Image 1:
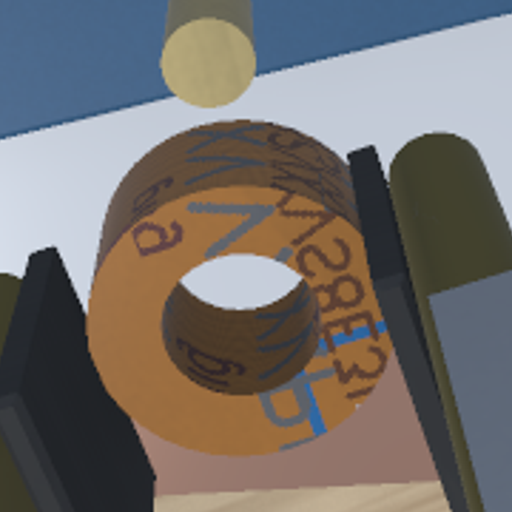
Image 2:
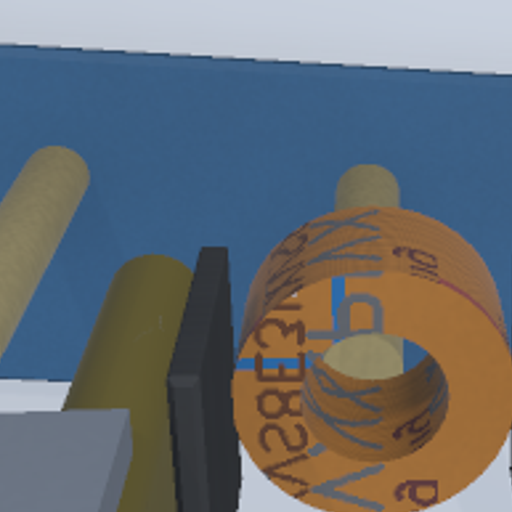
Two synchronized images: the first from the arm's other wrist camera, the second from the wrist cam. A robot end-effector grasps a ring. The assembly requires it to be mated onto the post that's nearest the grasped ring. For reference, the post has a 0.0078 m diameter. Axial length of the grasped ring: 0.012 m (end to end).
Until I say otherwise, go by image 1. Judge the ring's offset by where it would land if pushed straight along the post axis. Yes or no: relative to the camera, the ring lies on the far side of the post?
Yes

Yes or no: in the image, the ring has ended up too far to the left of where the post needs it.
No

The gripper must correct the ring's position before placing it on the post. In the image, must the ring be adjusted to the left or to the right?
To the left

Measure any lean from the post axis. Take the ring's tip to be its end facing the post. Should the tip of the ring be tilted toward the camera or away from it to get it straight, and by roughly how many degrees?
Away from the camera, 2°
